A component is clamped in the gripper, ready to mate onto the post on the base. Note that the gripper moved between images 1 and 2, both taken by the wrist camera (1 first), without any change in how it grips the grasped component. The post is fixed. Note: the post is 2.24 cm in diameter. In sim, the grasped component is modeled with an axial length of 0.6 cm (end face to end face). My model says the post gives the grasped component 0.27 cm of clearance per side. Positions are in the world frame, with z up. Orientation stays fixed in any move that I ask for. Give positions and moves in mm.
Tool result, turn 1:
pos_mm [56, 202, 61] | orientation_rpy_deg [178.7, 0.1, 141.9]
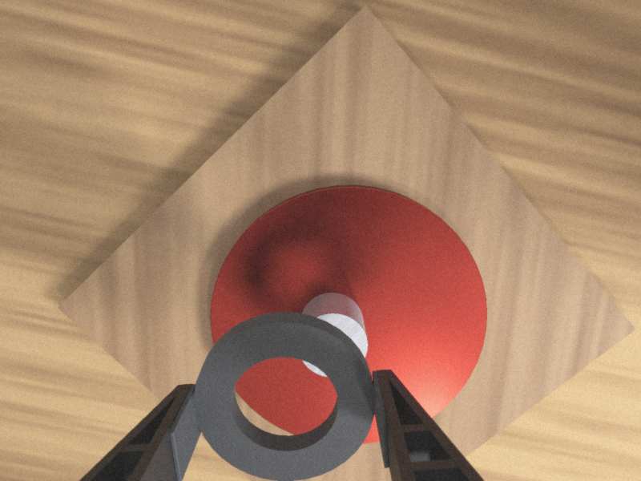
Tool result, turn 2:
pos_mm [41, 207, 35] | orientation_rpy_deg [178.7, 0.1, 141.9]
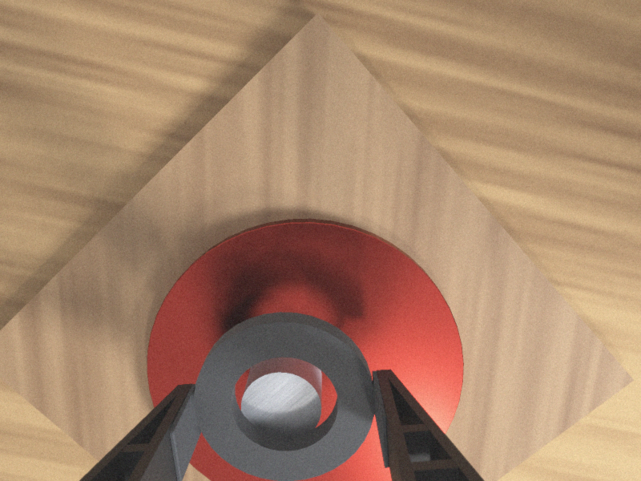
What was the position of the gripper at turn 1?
[56, 202, 61]

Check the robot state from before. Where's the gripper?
[41, 207, 35]

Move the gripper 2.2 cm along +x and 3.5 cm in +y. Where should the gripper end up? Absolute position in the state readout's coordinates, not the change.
[63, 242, 35]

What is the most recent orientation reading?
[178.7, 0.1, 141.9]

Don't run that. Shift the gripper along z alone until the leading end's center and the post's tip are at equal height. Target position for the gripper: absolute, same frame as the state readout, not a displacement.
[41, 207, 33]
